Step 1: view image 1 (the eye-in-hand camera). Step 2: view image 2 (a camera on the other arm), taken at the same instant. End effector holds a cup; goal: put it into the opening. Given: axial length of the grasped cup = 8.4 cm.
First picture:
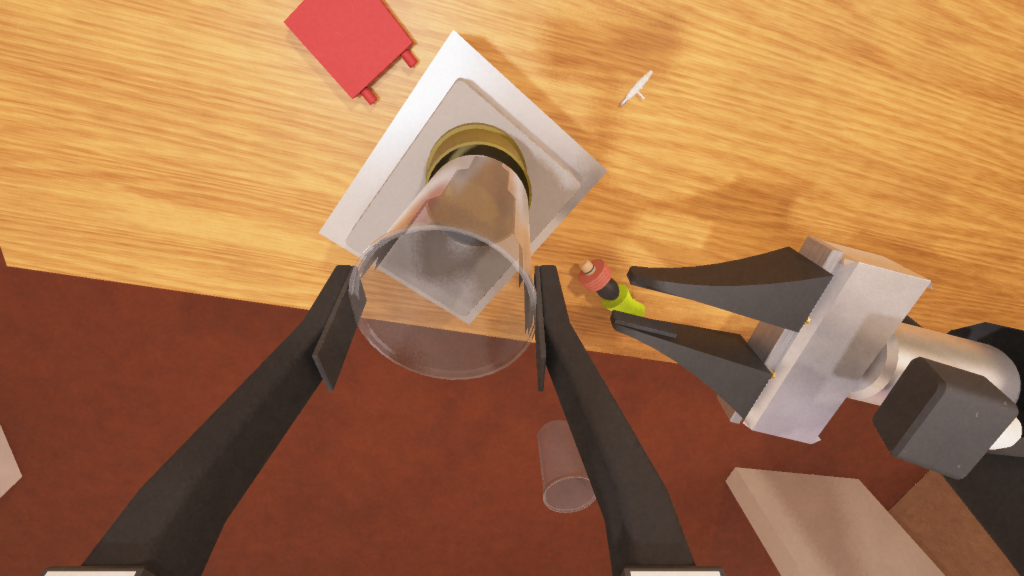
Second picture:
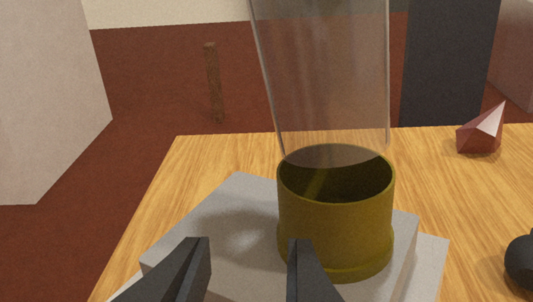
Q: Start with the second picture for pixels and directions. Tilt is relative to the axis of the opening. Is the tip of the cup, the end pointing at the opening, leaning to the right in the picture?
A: Yes
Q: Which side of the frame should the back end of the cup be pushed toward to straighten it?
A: Right
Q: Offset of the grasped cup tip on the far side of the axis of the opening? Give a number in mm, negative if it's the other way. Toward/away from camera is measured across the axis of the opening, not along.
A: 0.7
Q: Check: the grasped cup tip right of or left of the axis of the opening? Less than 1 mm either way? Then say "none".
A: none
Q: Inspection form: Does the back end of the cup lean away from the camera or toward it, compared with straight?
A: The back end leans 7° away from the camera.
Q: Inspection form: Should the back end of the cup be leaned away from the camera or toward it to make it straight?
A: The back end should be leaned 7° toward the camera.
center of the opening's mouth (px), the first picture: (478,196)
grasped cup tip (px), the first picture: (477,205)
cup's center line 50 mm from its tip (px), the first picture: (460,257)
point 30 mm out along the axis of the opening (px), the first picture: (480,218)
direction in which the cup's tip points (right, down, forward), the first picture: [0.06, -0.55, 0.83]
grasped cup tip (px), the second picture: (334,145)
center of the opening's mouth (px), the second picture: (334,170)
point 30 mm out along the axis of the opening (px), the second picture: (335,109)
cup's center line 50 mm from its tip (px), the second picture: (320,30)
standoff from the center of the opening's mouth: 12.5 mm
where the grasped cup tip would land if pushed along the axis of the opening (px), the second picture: (333,169)
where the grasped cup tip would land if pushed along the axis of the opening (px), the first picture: (477,197)
